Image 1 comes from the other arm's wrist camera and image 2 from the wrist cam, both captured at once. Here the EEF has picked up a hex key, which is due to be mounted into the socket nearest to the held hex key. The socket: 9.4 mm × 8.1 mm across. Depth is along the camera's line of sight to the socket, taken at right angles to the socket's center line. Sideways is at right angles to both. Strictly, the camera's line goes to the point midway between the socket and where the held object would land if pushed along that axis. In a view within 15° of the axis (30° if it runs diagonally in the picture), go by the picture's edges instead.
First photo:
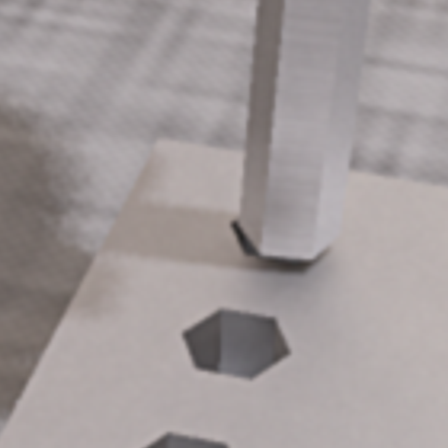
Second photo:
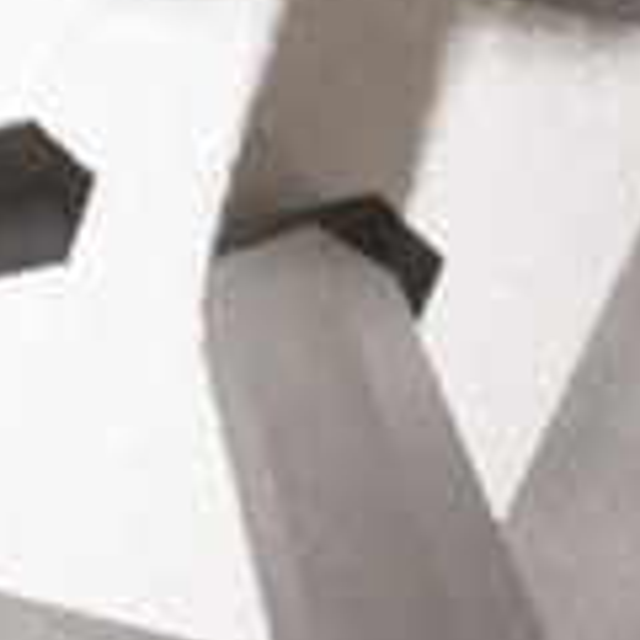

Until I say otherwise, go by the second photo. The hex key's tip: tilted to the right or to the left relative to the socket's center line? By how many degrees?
2° right
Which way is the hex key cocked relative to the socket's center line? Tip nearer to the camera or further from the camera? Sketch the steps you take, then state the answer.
Tip at (294, 305)
20 mm back along its center line: (374, 556)
If it were straight, that would be at (384, 537)
The difference has a component of 15.7 px further from the camera
At about 23.08 px/mm, that's 15.7 / 23.08 = 0.7 mm
Its tail end leans asin(0.7 / 20) = 2° that way, so its tip points nearer to the camera
Answer: nearer
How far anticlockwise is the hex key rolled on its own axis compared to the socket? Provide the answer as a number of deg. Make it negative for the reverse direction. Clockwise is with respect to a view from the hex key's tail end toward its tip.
10
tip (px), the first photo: (288, 234)
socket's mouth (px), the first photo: (280, 232)
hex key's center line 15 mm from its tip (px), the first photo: (304, 89)
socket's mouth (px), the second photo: (338, 282)
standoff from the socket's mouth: 1.4 mm
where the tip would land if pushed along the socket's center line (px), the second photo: (289, 292)
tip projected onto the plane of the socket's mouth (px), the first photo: (288, 246)
